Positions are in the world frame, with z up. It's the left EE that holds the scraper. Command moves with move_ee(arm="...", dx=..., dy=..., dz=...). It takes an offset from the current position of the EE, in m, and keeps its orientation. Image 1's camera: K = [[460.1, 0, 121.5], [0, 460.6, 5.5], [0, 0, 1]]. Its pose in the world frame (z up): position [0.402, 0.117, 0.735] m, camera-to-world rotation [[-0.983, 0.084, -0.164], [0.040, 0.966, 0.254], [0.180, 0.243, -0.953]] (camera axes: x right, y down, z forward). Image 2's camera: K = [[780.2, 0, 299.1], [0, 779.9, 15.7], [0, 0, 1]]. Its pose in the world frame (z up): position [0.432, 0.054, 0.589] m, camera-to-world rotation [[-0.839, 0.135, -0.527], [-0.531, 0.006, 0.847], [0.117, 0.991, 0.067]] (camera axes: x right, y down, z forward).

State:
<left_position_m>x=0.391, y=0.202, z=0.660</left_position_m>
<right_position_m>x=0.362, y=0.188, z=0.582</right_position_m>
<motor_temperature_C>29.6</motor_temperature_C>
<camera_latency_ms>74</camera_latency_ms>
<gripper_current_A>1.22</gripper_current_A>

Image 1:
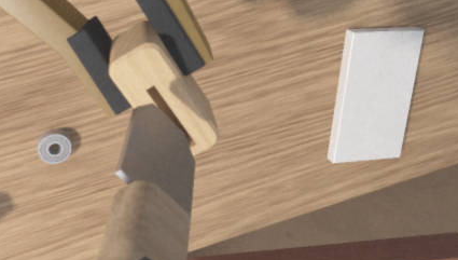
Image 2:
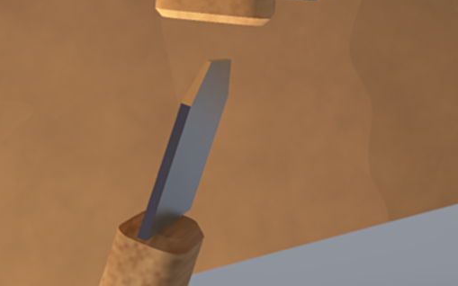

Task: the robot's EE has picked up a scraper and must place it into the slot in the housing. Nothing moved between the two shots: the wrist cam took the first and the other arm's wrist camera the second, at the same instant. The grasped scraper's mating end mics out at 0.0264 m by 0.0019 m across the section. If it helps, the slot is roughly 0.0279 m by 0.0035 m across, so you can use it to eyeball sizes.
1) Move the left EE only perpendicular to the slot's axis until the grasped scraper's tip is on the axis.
move_ee(arm="left", dx=-0.002, dy=0.005, dz=0.000)
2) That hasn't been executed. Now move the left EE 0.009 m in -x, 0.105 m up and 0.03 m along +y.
move_ee(arm="left", dx=-0.009, dy=0.030, dz=0.105)
